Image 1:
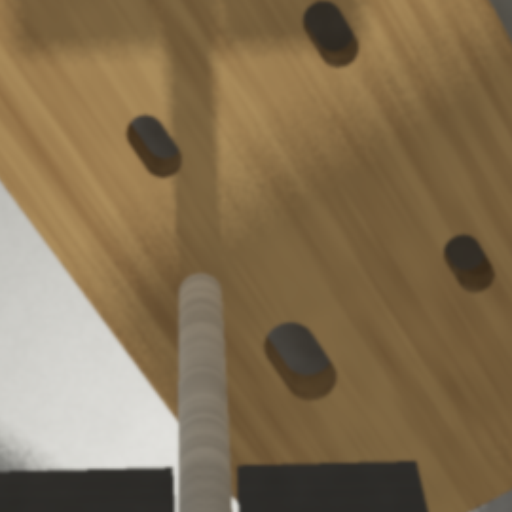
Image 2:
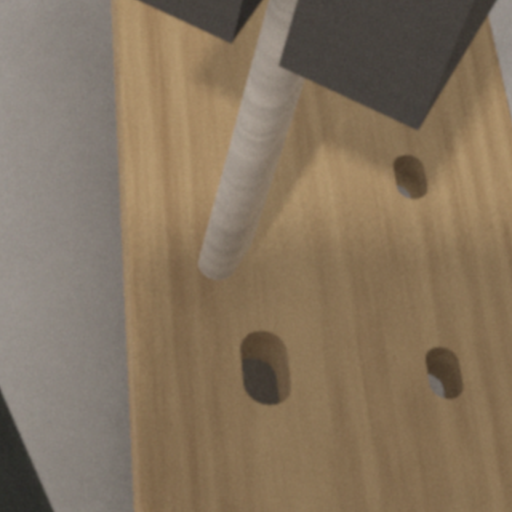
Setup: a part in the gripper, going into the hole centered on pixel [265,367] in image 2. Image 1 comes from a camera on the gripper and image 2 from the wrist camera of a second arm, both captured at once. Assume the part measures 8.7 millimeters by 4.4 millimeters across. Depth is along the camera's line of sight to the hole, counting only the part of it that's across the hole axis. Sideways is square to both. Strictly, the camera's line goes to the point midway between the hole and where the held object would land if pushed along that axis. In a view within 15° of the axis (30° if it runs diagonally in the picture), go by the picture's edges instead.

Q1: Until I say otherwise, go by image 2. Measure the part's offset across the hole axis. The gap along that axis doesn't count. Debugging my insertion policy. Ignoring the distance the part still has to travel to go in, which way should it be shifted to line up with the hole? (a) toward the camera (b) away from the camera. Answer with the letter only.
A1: a
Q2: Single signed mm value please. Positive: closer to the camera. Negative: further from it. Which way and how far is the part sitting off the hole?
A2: -10
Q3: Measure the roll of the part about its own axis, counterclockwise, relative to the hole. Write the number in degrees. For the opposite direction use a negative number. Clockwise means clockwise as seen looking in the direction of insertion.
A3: -31
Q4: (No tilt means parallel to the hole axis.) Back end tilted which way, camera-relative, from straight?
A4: Toward the camera.
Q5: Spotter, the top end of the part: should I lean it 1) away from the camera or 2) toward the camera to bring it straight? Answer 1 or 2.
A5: 1
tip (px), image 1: (201, 313)
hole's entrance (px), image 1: (300, 362)
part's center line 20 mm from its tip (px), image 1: (203, 406)
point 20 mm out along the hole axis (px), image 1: (310, 446)
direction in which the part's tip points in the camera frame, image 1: [-0.04, -0.53, 0.85]
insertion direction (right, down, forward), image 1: [-0.03, -0.48, 0.88]
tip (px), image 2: (225, 250)
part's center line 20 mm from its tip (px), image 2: (253, 157)
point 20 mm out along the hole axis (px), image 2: (299, 276)
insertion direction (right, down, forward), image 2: [0.01, 0.56, 0.83]
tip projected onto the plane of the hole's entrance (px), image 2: (218, 275)
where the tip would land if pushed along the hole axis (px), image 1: (201, 292)
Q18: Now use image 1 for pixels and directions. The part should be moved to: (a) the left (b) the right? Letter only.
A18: b
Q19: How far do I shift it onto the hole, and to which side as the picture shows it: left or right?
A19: 10 mm to the right
